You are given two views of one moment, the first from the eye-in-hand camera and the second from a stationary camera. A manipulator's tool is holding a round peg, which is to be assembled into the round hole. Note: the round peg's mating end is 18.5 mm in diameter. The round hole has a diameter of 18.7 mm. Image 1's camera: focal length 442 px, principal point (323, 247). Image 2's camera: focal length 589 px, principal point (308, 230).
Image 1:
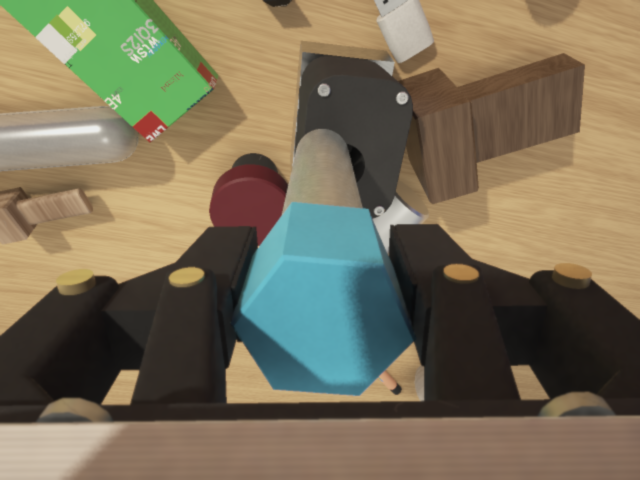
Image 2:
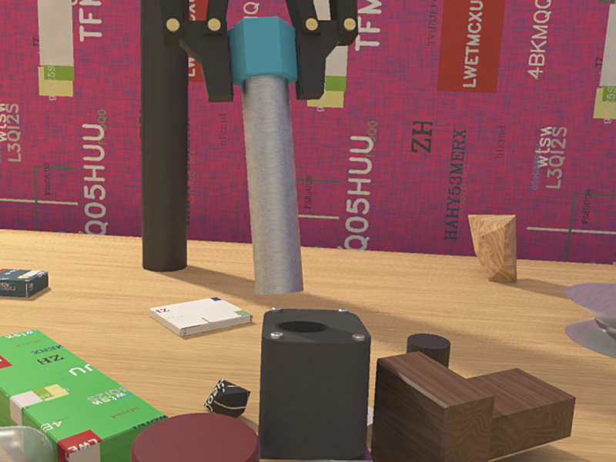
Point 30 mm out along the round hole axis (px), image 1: (352, 201)
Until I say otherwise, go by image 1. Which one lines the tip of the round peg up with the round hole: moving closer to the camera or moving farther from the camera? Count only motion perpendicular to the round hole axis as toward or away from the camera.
Farther
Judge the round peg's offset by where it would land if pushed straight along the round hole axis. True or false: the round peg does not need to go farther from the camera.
False
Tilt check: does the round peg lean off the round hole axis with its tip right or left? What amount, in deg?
3° right
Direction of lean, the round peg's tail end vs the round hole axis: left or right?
Left
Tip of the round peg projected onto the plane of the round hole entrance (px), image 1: (319, 145)
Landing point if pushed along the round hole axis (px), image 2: (278, 321)
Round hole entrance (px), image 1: (340, 167)
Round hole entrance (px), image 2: (303, 326)
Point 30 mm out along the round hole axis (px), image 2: (306, 246)
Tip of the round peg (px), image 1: (322, 155)
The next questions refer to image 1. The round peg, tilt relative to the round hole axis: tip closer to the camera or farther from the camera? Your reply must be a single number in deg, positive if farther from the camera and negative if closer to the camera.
8
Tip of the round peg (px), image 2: (279, 292)
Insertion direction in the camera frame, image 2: [-0.04, 1.00, 0.07]
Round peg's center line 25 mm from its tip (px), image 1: (322, 175)
